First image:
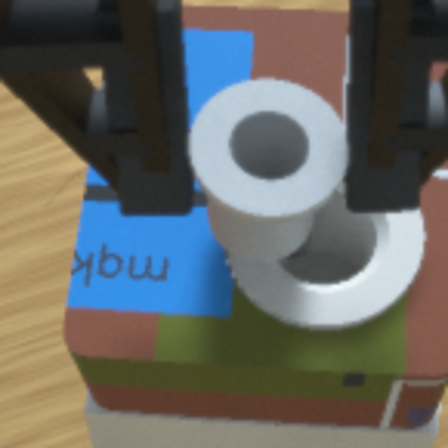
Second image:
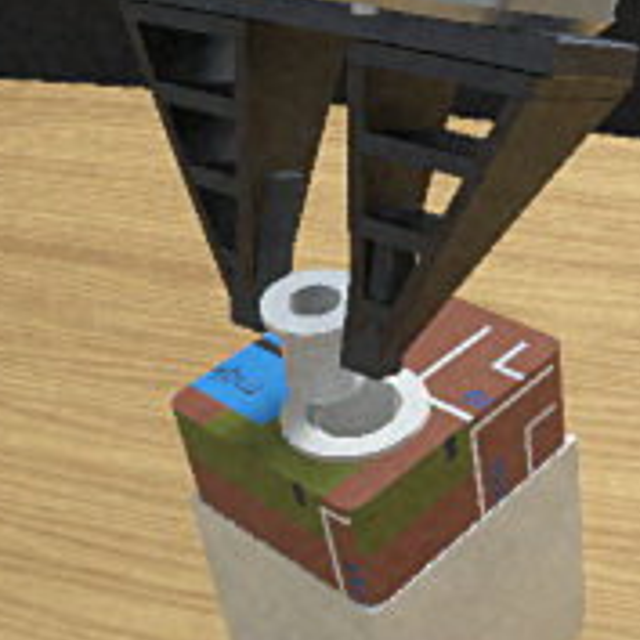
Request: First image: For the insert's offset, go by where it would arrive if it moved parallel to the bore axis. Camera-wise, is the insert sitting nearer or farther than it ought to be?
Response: farther
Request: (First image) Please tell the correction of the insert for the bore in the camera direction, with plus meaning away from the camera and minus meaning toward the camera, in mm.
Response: -1.6 mm
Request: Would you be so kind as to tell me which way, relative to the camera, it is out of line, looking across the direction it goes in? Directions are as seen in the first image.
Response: Away from the camera
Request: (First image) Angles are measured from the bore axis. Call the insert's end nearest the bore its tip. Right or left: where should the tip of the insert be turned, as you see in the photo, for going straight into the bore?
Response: right
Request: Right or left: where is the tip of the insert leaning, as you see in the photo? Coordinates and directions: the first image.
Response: left
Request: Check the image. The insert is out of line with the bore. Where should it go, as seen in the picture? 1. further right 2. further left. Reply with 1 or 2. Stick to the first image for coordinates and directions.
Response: 1
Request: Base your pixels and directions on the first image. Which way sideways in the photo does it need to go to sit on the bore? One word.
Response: right
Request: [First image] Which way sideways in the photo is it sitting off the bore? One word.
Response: left
